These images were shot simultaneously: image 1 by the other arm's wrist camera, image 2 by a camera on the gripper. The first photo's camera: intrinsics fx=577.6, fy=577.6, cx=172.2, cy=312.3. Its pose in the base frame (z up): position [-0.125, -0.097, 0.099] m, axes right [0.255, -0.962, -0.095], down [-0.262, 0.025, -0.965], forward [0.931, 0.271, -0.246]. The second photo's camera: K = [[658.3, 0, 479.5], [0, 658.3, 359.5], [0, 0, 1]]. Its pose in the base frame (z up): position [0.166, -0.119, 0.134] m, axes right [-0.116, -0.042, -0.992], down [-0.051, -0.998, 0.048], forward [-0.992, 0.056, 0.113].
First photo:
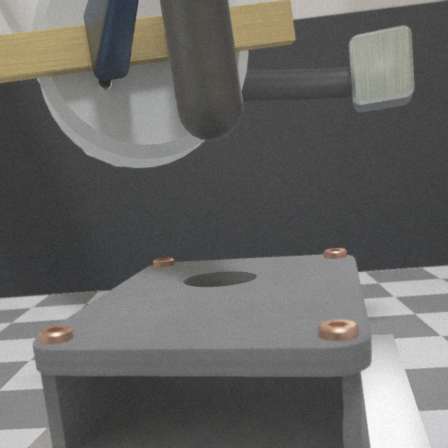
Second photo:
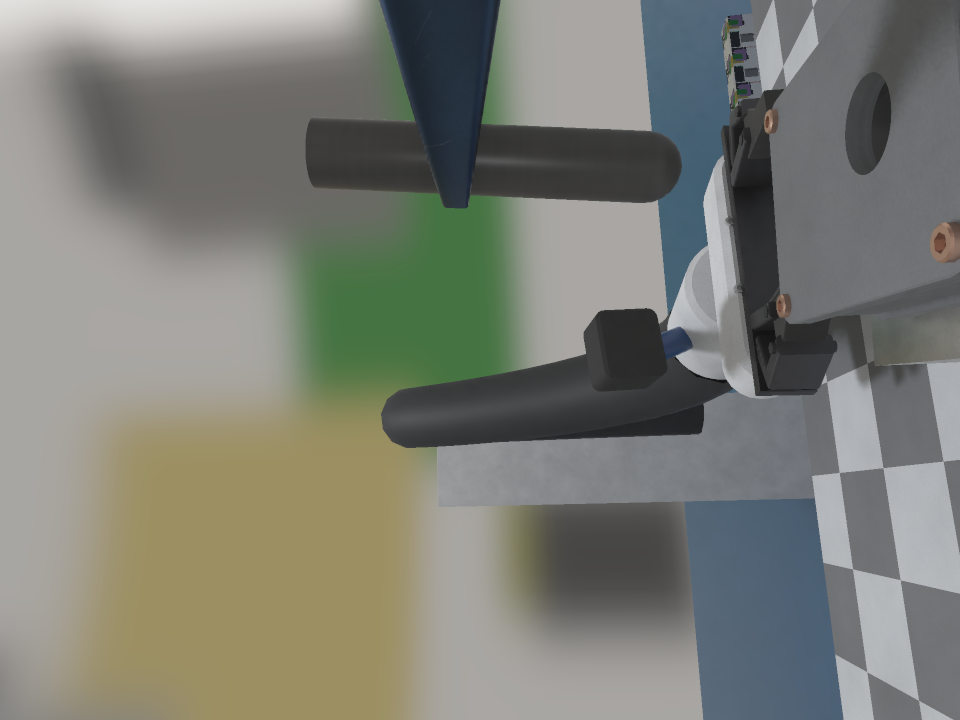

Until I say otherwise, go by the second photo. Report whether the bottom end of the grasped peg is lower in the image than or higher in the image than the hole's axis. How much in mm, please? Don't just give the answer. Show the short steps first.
Tip at (679, 169), hole at (866, 124)
Gap along the axis ≈ 35.8 mm
Pushed straight in, it lands at (848, 155)
Its miss has a component of 29.8 px toward the bottom of the picture
Scale that way ≈ 4.98 px/mm
Offset = 29.8 / 4.98 = 6.0 mm
=> Lower, 6.0 mm
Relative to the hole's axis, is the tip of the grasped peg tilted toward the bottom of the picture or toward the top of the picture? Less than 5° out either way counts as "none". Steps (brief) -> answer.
Tip at (679, 169)
50 mm back along its center line: (457, 159)
If it were straight, that would be at (459, 186)
The difference has a component of 27.3 px toward the top of the picture
At about 4.53 px/mm, that's 27.3 / 4.53 = 6.0 mm
Its tail end leans asin(6.0 / 50) = 7° that way, so its tip points toward the bottom of the picture
=> Down
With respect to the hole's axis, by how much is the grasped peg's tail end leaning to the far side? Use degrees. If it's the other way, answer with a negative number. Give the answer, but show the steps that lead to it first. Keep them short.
If it were straight, the grasped peg would be seen about 79° from end-on
It's seen about 77° from end-on
Its tail end leans 79 - 77 = 2° to the near side, so its tip points to the far side
=> -2
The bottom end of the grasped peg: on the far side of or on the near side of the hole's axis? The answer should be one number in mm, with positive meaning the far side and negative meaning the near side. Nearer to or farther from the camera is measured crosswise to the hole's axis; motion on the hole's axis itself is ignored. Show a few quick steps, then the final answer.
The second photo: tip at (679, 169), hole at (866, 124)
The first photo: tip at (215, 139), hole at (219, 278)
Let g be the gap along the axis, d the offset away from the second photo's camera, and s the offset downward in the second photo
s ≈ 6.0 mm
In the second photo it looks 35.7 mm out along the axis: 0.92 g + 0.4 d - 0.01 s = 35.7
In the first photo it looks 33.3 mm out along the axis: 0.98 g - 0.17 d - 0.1 s = 33.3
Solving: g = 35.8 mm, d = 7.0 mm
=> 7.0
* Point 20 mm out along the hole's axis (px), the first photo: (214, 203)
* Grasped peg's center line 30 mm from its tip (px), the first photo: (194, 7)
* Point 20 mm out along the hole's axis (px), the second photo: (764, 133)
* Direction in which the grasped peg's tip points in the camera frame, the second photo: [1.00, 0.05, -0.03]
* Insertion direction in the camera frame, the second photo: [0.99, -0.05, -0.11]
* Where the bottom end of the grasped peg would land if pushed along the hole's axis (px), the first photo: (225, 285)
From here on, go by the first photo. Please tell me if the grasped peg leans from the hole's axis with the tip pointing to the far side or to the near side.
Near side
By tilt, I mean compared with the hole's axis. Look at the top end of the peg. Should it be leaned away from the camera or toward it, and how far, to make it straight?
Toward the camera, 6 degrees
